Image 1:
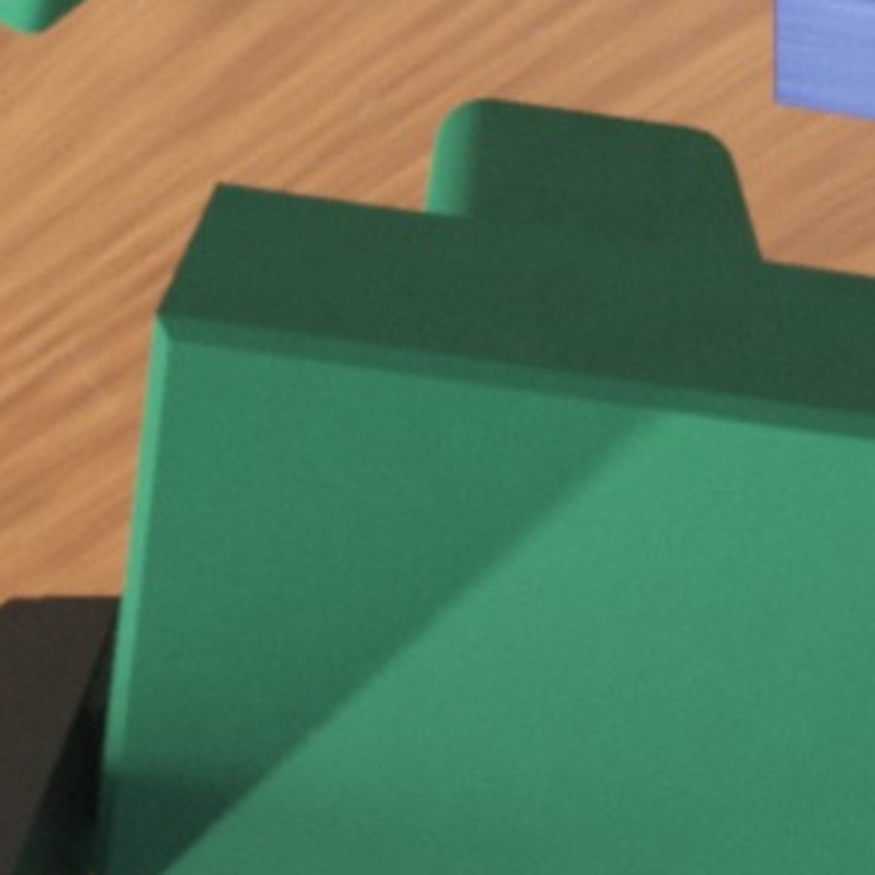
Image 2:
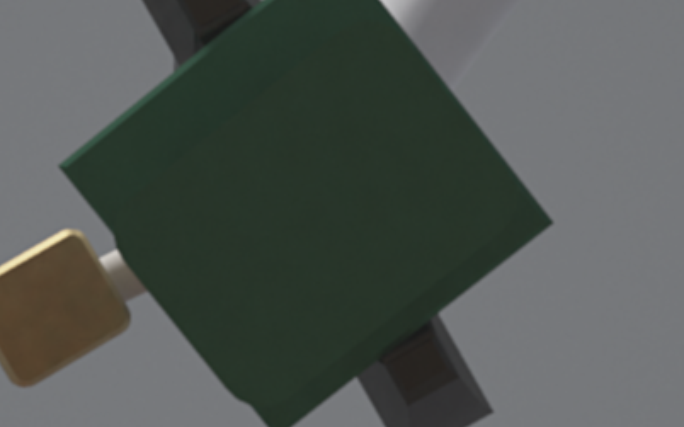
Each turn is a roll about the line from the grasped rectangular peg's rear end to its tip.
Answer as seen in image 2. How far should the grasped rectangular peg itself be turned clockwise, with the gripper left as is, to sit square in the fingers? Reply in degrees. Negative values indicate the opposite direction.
9
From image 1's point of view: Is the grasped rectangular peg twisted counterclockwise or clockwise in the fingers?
clockwise
